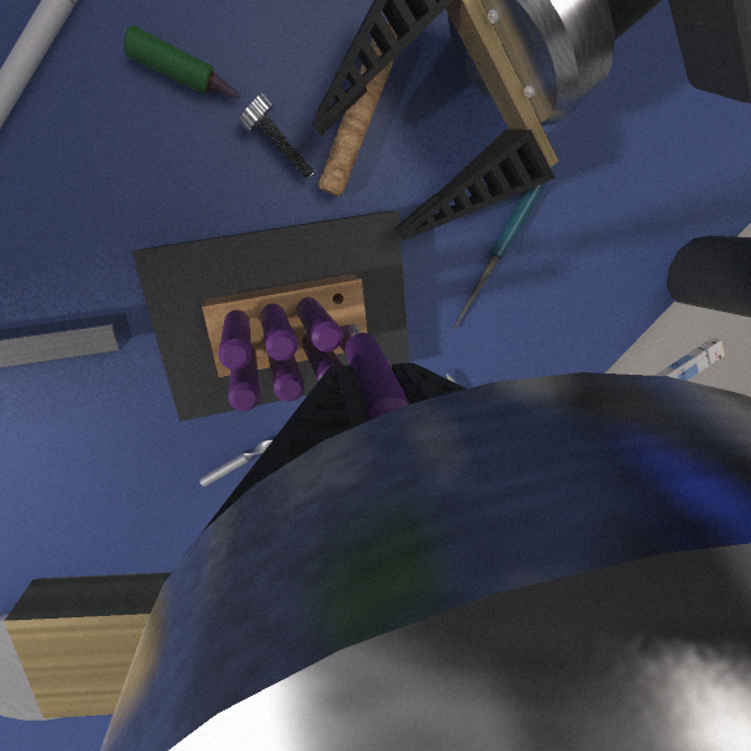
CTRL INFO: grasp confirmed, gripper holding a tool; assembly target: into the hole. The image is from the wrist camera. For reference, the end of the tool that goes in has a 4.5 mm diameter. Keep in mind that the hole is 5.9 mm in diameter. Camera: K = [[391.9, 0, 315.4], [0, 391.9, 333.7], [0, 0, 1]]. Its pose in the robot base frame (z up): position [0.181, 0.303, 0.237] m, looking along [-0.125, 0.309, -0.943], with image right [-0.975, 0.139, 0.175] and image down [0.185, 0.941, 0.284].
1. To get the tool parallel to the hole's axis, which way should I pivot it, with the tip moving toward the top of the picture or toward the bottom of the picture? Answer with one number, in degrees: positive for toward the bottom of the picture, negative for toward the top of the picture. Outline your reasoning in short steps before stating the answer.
Tip at (352, 324)
50 mm back along its center line: (372, 374)
If it were straight, that would be at (394, 365)
The difference has a component of 7.4 px toward the bottom of the picture
At about 2.99 px/mm, that's 7.4 / 2.99 = 2.5 mm
Its back end leans asin(2.5 / 50) = 3° that way, so its tip points toward the top of the picture
Answer: 3

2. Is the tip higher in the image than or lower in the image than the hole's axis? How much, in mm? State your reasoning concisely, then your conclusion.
Tip at (352, 324), hole at (338, 298)
Gap along the axis ≈ 40.0 mm
Pushed straight in, it lands at (332, 304)
Its miss has a component of 5.4 px toward the bottom of the picture
Scale that way ≈ 1.86 px/mm
Offset = 5.4 / 1.86 = 2.9 mm
Answer: 2.9 mm lower

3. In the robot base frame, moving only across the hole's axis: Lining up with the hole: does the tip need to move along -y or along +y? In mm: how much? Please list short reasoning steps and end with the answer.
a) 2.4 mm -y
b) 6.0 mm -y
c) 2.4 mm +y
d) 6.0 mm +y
Move right ≈ 3.2 mm, along [-0.99, 0.14, 0.00]
Move toward the bottom of the picture ≈ -2.9 mm, along [0.14, 0.99, 0.00]
y: 3.2 × 0.14 + -2.9 × 0.99 = -2.4 mm
Answer: a

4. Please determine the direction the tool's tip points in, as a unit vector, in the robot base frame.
[-0.14, -0.03, -0.99]

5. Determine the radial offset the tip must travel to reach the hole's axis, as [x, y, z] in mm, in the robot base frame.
[-3.6, -2.4, 0.0]

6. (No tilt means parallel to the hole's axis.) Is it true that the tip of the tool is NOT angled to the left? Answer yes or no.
yes

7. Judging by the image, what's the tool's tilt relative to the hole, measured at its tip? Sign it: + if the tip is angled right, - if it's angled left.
8°

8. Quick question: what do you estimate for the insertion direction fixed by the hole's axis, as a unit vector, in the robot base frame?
[0.00, 0.00, -1.00]
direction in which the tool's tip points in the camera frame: [-0.04, -0.34, 0.94]
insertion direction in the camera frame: [-0.18, -0.28, 0.94]
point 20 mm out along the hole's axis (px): (347, 307)
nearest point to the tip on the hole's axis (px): (359, 317)
